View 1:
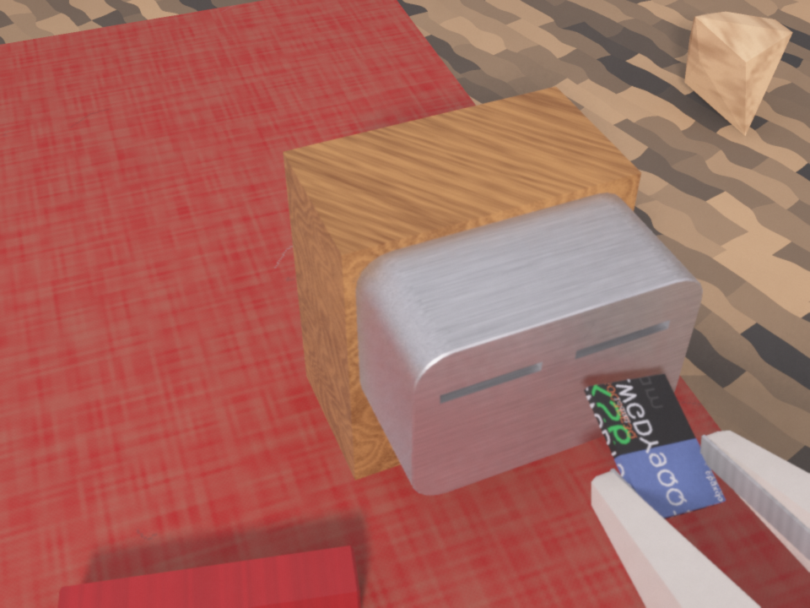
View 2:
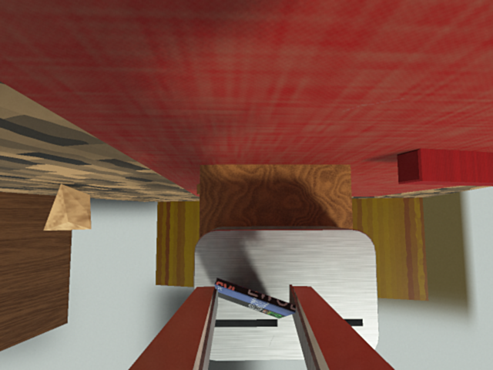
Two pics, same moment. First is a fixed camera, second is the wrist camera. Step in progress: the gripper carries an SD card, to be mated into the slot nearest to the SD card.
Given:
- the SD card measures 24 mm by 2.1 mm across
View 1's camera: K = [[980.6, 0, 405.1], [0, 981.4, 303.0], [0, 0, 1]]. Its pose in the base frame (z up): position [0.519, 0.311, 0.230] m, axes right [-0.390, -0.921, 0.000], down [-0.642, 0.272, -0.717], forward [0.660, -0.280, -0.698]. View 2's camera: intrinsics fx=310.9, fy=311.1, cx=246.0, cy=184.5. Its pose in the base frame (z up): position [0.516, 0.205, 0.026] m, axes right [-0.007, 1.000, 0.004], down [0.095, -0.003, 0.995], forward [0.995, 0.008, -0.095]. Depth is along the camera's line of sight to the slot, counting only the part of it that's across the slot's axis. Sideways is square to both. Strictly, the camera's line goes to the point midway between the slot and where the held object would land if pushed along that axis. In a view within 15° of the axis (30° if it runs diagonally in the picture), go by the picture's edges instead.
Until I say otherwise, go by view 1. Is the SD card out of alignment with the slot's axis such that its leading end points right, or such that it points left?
Right
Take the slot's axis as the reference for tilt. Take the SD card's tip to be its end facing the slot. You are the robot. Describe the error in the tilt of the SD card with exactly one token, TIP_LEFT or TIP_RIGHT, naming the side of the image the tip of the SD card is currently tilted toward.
TIP_RIGHT
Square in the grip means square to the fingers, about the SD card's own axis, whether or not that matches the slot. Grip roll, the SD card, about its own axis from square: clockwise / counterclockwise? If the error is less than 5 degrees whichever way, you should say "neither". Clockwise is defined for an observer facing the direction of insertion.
Clockwise
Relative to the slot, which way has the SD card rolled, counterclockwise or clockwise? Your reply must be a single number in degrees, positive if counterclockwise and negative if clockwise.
-19
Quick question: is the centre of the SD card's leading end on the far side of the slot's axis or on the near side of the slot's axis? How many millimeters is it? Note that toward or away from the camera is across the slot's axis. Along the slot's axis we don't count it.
6.4 mm to the far side
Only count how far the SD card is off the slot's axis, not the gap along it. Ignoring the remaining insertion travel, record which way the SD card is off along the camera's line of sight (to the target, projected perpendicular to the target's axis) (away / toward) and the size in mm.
Away, 6.4 mm
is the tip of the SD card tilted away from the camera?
no
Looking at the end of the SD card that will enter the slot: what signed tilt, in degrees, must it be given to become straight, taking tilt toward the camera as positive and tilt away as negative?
-16°
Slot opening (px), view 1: [623, 339]
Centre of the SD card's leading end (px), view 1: [625, 381]
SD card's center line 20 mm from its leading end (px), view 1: [662, 461]
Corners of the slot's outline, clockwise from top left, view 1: [576, 350], [670, 319], [667, 328], [574, 359]
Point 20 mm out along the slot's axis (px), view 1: [673, 401]
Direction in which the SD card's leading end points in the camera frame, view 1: [-0.33, -0.86, 0.39]
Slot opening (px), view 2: [245, 323]
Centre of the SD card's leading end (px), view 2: [249, 304]
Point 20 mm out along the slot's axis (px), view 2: [246, 344]
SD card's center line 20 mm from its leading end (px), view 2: [252, 299]
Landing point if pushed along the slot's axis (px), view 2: [248, 301]
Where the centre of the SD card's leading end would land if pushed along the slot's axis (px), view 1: [613, 365]
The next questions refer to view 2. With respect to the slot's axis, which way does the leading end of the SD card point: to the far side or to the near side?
Far side
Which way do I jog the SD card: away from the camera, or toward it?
away
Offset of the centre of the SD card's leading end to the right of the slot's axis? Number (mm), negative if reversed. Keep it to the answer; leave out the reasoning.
1.4
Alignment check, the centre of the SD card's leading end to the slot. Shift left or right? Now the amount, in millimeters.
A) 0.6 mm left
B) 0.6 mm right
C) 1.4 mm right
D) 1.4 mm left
D
